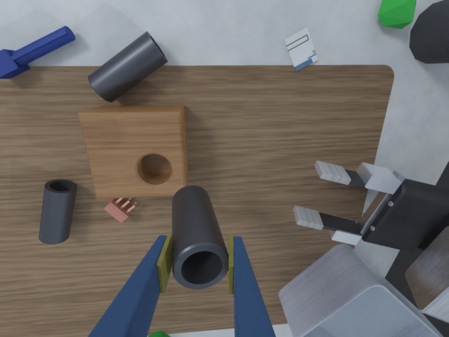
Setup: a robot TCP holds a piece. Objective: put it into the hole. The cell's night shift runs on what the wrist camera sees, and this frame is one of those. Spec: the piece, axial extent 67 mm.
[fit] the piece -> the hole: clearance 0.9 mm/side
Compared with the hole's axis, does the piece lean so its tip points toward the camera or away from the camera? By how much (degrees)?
away, 2.8°

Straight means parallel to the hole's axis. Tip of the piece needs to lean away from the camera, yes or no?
No

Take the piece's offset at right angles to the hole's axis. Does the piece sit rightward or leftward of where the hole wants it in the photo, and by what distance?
Rightward, 36.2 mm

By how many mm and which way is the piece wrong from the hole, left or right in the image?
36.2 mm right

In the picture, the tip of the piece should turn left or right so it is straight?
right

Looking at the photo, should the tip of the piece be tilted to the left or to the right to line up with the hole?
To the right.
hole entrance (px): (154, 170)
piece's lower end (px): (191, 202)
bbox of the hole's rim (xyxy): [136, 154, 171, 185]
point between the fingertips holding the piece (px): (200, 247)
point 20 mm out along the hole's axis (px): (149, 179)
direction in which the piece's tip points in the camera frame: [-0.20, -0.34, 0.92]
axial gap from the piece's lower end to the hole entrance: 46.2 mm
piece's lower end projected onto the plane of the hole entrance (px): (193, 177)
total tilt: 7.1°
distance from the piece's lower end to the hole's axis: 36.3 mm
